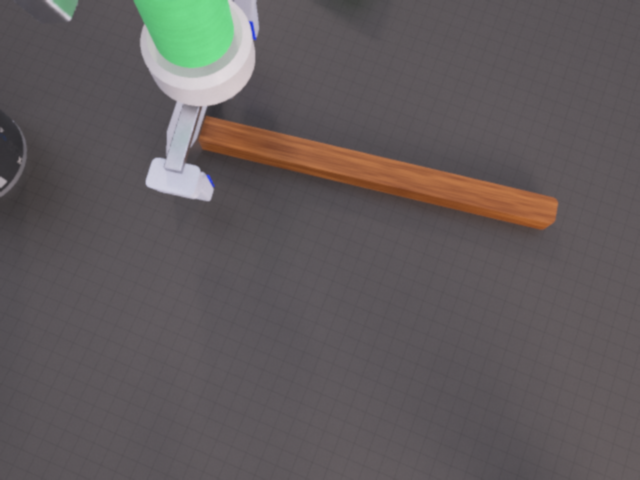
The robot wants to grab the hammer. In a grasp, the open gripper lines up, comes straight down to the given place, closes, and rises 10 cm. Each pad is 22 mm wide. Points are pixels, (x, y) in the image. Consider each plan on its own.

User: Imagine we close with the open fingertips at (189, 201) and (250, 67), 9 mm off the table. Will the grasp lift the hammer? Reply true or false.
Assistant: true

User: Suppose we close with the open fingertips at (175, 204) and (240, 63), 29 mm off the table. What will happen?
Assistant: The fingers miss it, and close on air.

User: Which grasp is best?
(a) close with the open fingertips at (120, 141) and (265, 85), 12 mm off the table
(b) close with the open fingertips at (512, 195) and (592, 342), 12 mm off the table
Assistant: (a)

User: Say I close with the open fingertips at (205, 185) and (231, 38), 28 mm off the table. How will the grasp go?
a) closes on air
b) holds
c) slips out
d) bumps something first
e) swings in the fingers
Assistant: a

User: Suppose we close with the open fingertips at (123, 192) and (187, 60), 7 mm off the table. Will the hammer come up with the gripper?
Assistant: No

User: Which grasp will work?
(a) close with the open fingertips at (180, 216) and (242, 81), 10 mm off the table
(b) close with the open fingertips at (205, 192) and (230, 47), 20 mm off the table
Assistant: (a)

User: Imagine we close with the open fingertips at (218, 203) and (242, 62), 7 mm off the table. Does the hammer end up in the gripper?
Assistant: Yes

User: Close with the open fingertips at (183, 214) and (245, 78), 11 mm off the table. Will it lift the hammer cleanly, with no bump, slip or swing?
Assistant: Yes

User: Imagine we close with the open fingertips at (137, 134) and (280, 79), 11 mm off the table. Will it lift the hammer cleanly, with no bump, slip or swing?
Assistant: Yes.
